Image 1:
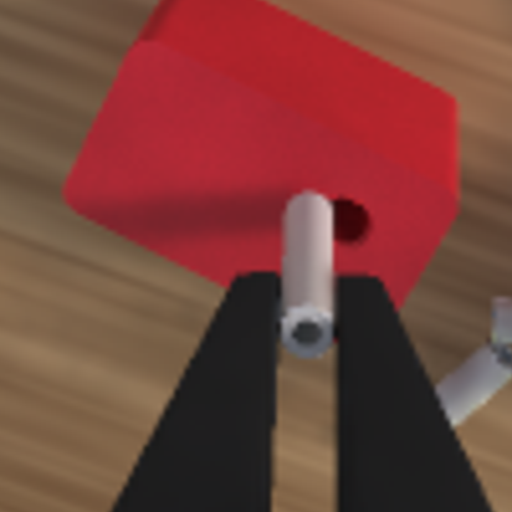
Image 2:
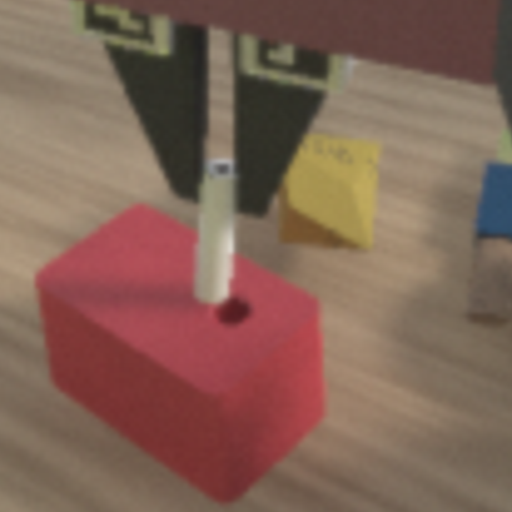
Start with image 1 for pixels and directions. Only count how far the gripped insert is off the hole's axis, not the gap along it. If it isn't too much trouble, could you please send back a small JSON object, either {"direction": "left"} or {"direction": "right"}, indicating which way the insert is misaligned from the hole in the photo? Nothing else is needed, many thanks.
{"direction": "left"}

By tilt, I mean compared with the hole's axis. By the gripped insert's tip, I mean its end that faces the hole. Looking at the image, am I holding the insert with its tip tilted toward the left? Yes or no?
Yes

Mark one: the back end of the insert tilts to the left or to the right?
right

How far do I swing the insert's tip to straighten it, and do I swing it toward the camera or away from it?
6.9°, toward the camera
